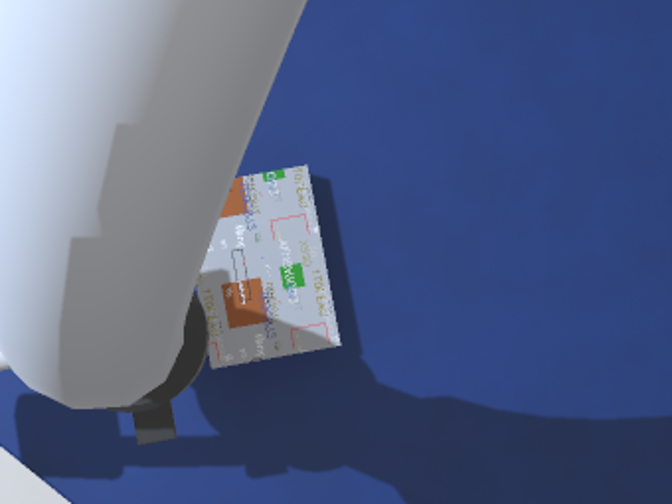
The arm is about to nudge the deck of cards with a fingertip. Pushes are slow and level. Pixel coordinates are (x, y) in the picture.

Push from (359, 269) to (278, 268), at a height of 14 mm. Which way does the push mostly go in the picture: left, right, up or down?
left

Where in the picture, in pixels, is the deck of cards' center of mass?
(258, 268)

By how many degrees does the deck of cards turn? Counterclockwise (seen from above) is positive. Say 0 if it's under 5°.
0
